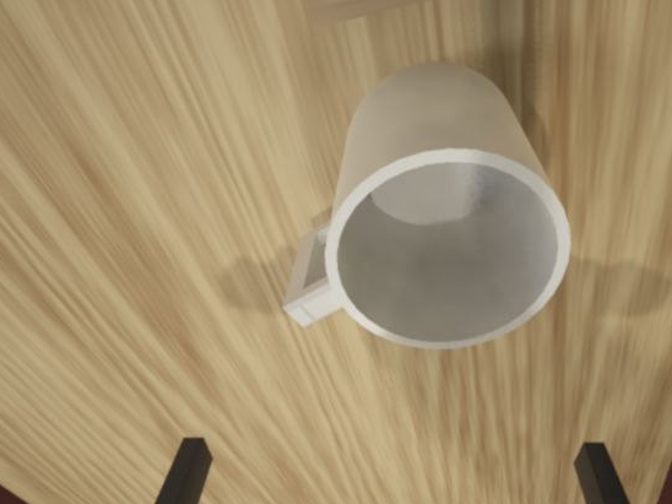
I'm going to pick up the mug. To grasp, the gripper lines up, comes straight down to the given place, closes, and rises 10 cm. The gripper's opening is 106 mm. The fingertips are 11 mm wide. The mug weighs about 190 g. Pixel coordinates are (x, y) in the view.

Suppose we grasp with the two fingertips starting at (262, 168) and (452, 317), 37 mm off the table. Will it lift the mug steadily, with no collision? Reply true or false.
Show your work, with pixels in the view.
Way in: clear.
The fingers overlap it by 45 mm from their tips.
Width at the pads: 37 mm
Once gripped, the pads press on it head-on.
Weight: about 190 g
Center of mass: (422, 200), 29 mm horizontally from the middle of where it's gripped
The pads can hold that.
Answer: true
